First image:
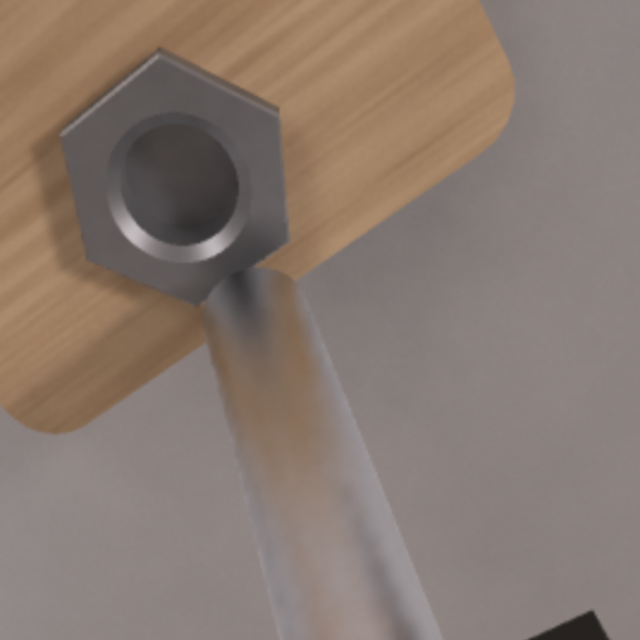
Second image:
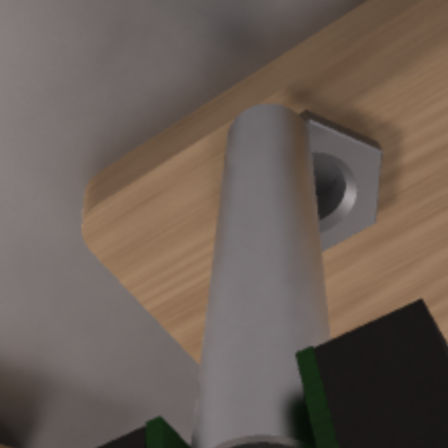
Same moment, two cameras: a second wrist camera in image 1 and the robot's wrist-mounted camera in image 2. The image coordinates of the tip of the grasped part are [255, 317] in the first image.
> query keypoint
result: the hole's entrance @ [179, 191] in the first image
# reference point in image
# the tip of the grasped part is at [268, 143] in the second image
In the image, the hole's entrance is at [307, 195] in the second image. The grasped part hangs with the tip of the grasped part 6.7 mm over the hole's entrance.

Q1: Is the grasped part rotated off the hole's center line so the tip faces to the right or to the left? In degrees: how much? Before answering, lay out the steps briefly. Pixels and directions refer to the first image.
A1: Tip at [255, 317]
50 mm back along its center line: [328, 543]
If it were straight, that would be at [263, 509]
The difference has a component of 68.7 px to the right
At about 9.01 px/mm, that's 68.7 / 9.01 = 7.6 mm
Its back end leans asin(7.6 / 50) = 9° that way, so its tip points to the left
So: Left, 9 deg
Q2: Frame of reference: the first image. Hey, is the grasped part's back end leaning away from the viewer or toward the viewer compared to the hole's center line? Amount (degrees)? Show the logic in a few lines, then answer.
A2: Tip at [255, 317]
50 mm back along its center line: [328, 543]
If it were straight, that would be at [263, 509]
The difference has a component of 35.7 px away from the viewer
At about 7.43 px/mm, that's 35.7 / 7.43 = 4.8 mm
Its back end leans asin(4.8 / 50) = 6° that way, so its tip points toward the viewer
So: Away, 6 deg
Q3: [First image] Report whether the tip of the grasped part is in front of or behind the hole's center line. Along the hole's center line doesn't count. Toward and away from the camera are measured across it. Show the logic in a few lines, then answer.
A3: The first image: tip at [255, 317], hole at [179, 191]
The second image: tip at [268, 143], hole at [307, 195]
Let g be the gap along the axis, d the offset away from the first image's camera, and s the offset to the right in the first image
s ≈ 11.6 mm
In the first image it looks 15.0 mm out along the axis: 0.3 g + 0.95 d - 0.12 s = 15.0
In the second image it looks -11.6 mm out along the axis: 0.57 g - 0.75 d - 0.35 s = -11.6
Solving: g = 6.7 mm, d = 15.1 mm
So: Behind
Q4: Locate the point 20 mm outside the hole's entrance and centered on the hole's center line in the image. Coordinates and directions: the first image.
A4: [172, 241]
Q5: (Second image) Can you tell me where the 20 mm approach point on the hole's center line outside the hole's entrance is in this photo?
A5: [325, 252]
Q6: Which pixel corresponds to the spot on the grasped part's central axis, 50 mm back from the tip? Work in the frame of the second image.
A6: [267, 284]
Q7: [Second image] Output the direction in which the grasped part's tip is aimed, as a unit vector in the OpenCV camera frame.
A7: [0.09, -0.53, 0.84]
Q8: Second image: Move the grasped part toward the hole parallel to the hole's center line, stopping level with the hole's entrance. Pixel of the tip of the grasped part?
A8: [263, 126]
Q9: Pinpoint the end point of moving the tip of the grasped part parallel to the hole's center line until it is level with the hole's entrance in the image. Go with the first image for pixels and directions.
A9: [254, 299]
